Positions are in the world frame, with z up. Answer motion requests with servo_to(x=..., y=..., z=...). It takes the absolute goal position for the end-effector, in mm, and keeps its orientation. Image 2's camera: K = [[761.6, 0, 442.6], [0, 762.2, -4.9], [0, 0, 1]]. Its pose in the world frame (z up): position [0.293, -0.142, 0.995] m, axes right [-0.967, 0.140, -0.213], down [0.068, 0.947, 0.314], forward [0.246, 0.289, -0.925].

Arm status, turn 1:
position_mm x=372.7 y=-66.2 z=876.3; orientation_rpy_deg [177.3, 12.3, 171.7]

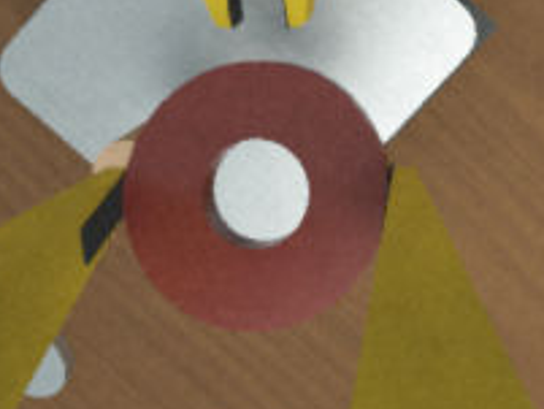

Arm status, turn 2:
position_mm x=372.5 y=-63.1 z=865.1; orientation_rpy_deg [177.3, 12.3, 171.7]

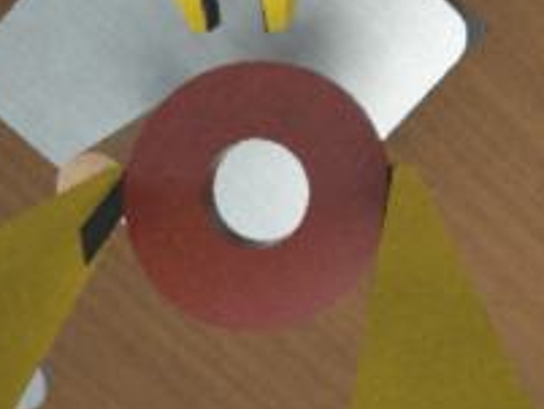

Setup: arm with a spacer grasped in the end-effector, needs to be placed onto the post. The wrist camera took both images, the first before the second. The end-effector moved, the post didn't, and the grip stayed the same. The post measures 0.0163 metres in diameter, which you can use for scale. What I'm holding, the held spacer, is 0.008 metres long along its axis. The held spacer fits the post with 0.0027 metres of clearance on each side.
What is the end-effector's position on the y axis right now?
-63.1
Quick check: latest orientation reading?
[177.3, 12.3, 171.7]
